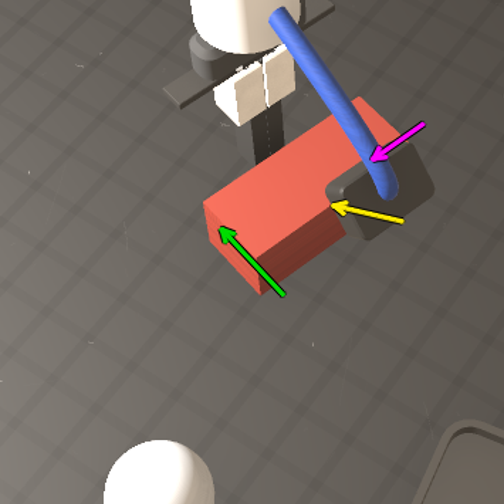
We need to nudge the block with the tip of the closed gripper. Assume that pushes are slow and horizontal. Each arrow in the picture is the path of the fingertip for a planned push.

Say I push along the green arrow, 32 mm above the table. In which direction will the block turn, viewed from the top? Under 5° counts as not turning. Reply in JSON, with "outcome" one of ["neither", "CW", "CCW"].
{"outcome": "CW"}
